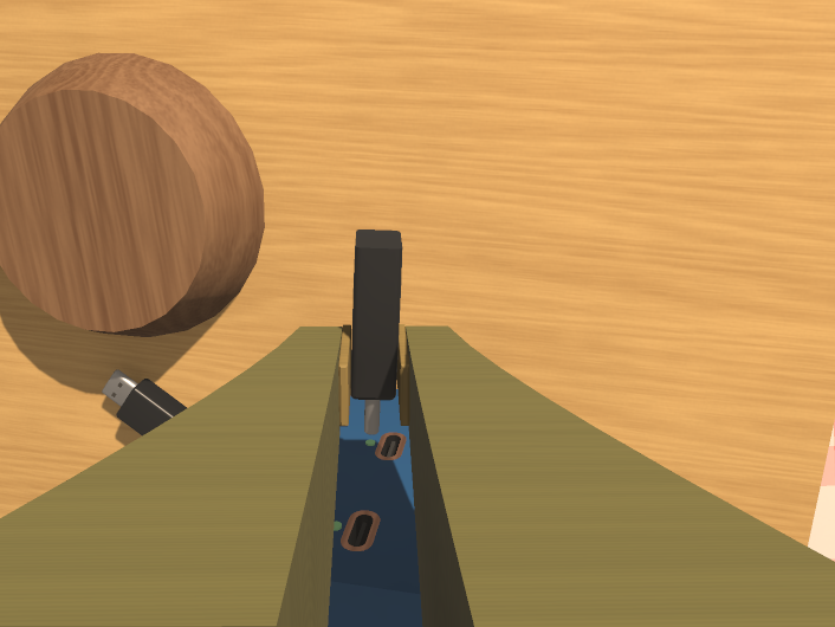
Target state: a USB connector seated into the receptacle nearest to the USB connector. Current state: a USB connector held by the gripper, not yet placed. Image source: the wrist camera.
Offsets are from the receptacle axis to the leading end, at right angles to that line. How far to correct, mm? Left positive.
2 mm
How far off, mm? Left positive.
-2 mm
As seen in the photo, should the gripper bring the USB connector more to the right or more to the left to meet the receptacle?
It should bring it more to the left.
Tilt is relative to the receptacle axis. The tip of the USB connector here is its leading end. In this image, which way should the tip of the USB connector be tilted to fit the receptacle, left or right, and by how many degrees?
Right, 2 degrees
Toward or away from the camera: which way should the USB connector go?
Toward the camera
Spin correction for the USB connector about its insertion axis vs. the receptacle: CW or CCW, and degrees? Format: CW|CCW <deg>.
CW 12
